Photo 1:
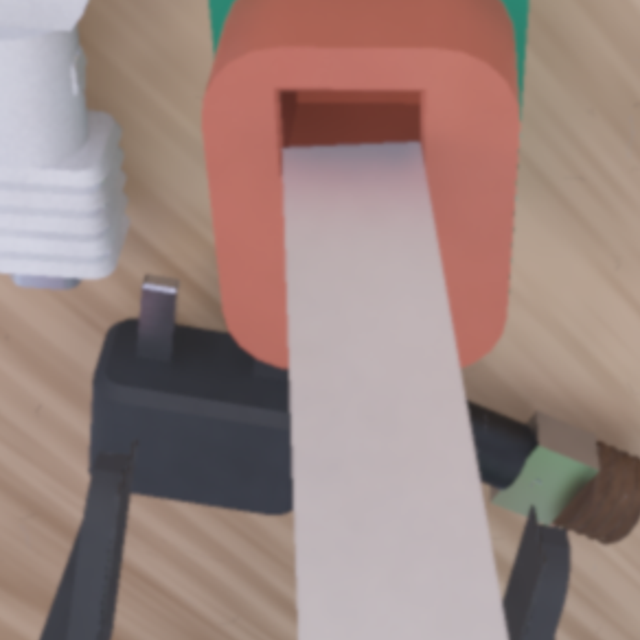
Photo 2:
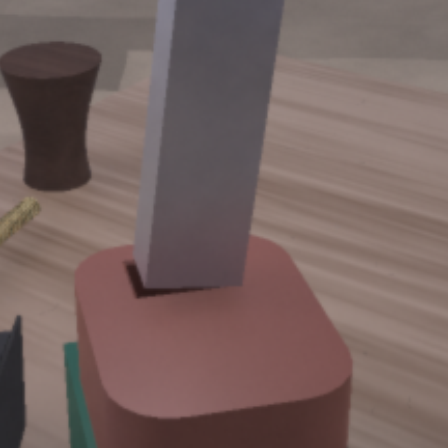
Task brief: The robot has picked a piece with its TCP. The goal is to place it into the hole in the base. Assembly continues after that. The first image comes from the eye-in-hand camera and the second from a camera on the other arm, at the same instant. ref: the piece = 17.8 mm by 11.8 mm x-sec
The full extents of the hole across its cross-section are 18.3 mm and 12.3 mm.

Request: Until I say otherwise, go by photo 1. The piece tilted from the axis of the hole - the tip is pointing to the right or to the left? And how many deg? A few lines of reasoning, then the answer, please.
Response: Tip at (351, 183)
50 mm back along its center line: (379, 450)
If it were straight, that would be at (323, 449)
The difference has a component of 56.0 px to the right
At about 9.6 px/mm, that's 56.0 / 9.6 = 5.8 mm
Its back end leans asin(5.8 / 50) = 7° that way, so its tip points to the left
Answer: left, 7°
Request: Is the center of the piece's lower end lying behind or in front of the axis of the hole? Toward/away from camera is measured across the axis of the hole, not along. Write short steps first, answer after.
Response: Photo 1: tip at (351, 183), hole at (350, 135)
Photo 2: tip at (186, 270), hole at (179, 272)
Let g be the gap along the axis, d the offset away from photo 1's camera, and s the offset to the right in photo 1
s ≈ 0.9 mm
In photo 1 it looks 6.2 mm out along the axis: 0.52 g + 0.85 d = 6.2
In photo 2 it looks 0.5 mm out along the axis: 0.85 g - 0.52 d + 0.05 s = 0.5
Solving: g = 3.6 mm, d = 5.1 mm
Answer: behind
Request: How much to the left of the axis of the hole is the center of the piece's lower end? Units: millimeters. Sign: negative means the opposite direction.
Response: -0.9
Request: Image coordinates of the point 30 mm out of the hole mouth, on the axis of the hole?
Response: (334, 272)
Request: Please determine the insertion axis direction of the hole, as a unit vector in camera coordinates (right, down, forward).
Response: [0.06, -0.67, 0.74]
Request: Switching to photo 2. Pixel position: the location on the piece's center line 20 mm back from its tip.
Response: (198, 171)
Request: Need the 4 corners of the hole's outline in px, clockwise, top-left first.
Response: (125, 262), (218, 250), (235, 283), (137, 296)
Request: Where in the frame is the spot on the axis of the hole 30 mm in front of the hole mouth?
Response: (177, 126)
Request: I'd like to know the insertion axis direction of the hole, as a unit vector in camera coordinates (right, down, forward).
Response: [0.03, 0.90, 0.43]
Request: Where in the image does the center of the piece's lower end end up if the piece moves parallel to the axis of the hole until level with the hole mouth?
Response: (186, 287)
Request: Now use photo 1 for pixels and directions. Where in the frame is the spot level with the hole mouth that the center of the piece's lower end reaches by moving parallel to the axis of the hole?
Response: (353, 168)
